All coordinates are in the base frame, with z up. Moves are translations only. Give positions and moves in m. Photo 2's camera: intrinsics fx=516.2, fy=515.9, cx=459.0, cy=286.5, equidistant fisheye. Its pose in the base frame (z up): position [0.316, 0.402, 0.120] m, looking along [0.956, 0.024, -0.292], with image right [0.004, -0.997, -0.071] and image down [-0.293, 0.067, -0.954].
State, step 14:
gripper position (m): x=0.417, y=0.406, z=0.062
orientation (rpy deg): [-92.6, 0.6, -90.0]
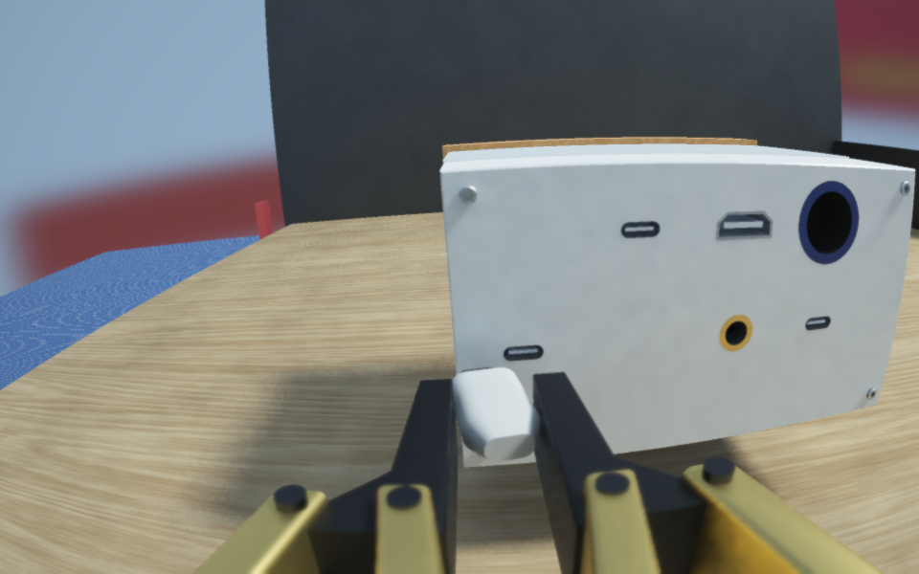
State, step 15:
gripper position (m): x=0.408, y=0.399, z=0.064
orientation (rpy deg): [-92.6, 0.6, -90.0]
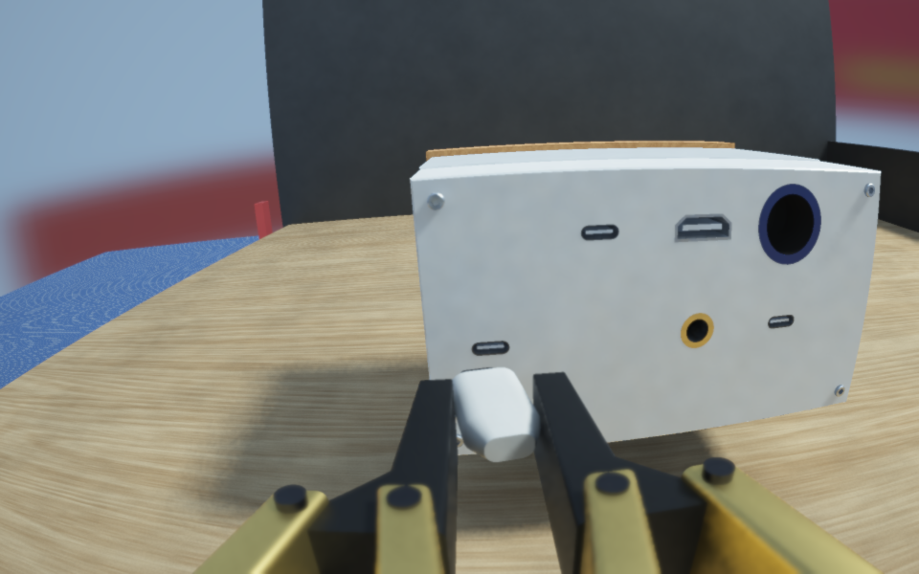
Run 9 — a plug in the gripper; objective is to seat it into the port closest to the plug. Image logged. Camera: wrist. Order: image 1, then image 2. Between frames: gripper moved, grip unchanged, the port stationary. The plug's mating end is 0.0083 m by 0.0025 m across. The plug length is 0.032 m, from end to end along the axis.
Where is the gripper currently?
x=0.408, y=0.399, z=0.064

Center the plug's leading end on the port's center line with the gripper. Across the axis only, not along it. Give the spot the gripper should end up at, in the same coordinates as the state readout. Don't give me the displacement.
x=0.408, y=0.395, z=0.065

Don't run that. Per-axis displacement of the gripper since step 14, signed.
x=-0.009, y=-0.007, z=0.002

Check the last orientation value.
[-92.6, 0.6, -90.0]
